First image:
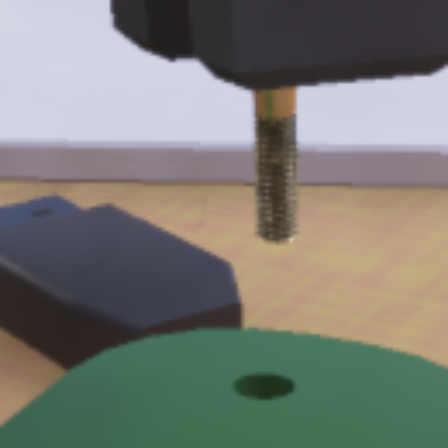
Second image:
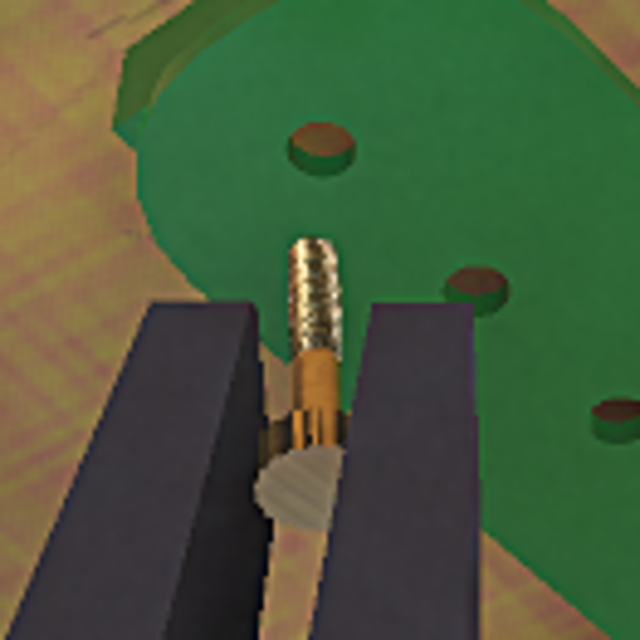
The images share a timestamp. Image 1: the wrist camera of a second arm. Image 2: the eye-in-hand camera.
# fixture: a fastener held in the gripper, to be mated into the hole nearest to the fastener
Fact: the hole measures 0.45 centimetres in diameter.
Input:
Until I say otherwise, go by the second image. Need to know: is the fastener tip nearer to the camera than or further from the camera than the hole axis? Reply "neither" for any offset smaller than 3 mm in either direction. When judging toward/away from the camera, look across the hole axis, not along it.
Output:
neither

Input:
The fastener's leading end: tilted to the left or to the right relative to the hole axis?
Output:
left

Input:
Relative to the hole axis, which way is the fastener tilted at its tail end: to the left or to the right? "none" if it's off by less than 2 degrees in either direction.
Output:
right

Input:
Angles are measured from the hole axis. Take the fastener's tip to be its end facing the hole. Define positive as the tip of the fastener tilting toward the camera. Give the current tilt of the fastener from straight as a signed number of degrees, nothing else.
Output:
4

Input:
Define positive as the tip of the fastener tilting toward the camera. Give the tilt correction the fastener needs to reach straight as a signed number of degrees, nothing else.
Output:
-4

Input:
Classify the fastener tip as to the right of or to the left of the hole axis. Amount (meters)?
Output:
left, 0.0001 m
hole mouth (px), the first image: (263, 386)
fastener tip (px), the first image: (277, 235)
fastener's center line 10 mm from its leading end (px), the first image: (274, 100)
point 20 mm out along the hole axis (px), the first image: (265, 116)
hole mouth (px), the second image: (321, 149)
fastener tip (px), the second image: (312, 253)
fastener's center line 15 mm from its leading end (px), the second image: (318, 441)
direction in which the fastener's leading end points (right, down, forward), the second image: [-0.11, -0.66, 0.74]
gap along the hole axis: 0.0113 m
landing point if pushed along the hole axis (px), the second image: (321, 137)
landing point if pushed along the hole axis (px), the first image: (275, 383)

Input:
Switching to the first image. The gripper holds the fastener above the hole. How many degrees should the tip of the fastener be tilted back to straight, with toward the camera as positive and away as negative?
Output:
+5°

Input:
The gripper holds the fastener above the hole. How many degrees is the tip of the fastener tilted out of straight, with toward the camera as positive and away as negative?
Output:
-5°

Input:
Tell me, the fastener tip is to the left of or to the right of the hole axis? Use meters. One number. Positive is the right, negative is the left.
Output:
0.0009
